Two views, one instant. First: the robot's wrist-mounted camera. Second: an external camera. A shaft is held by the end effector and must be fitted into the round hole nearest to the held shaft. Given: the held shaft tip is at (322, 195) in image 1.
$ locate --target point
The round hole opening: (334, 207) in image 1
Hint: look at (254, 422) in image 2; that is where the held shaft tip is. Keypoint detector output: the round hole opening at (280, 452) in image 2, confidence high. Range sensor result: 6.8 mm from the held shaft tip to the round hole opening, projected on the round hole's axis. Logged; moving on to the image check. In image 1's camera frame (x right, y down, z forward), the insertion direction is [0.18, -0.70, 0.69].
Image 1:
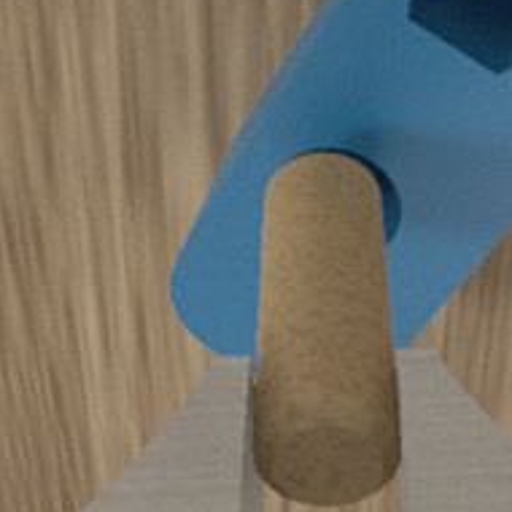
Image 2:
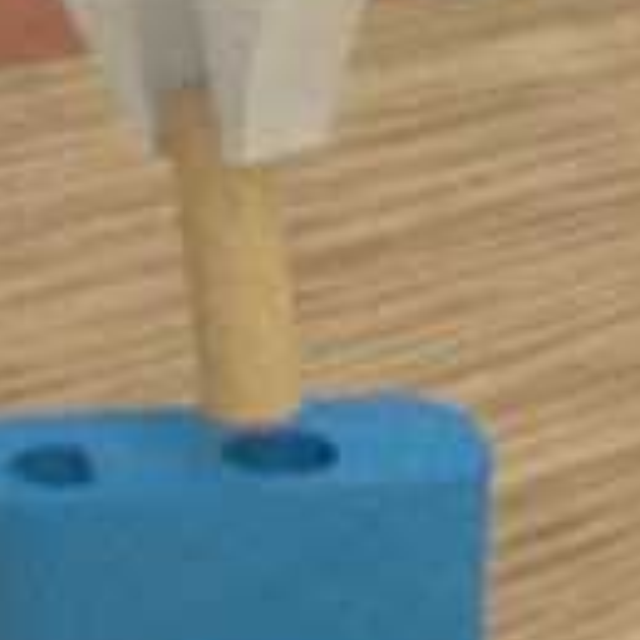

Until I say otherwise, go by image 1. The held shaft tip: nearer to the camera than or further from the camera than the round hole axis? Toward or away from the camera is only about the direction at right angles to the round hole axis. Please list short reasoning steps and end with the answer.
Image 1: tip at (322, 195), round hole at (334, 207)
Image 2: tip at (254, 422), round hole at (280, 452)
Let g be the gap along the axis, d the offset away from image 1's camera, and s the offset to the right in image 1
s ≈ -2.0 mm
In image 1 it looks -1.0 mm out along the axis: 0.54 g + 0.84 d + 0.01 s = -1.0
In image 2 it looks 4.6 mm out along the axis: 0.92 g + 0.18 d + 0.35 s = 4.6
Solving: g = 6.9 mm, d = -5.6 mm
Final answer: nearer
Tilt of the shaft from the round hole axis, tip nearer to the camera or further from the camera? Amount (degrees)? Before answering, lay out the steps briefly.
If it were straight, the shaft would be seen about 33° from end-on
It's seen about 31° from end-on
Its back end leans 33 - 31 = 2° nearer to the camera, so its tip points further from the camera
Final answer: further, 2°
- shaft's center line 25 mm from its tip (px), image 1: (324, 307)
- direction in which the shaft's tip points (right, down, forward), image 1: [0.00, -0.71, 0.70]
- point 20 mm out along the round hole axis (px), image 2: (282, 331)
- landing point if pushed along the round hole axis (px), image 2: (254, 462)
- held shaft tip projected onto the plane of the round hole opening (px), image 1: (331, 169)
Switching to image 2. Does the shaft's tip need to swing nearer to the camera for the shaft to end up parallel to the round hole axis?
no
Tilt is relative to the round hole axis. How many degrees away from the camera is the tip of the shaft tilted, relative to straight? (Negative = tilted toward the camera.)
-8°
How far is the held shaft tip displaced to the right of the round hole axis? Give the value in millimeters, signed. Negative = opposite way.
-4.1
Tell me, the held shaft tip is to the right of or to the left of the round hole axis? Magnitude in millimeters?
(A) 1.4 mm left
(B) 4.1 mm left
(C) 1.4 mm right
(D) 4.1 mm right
B
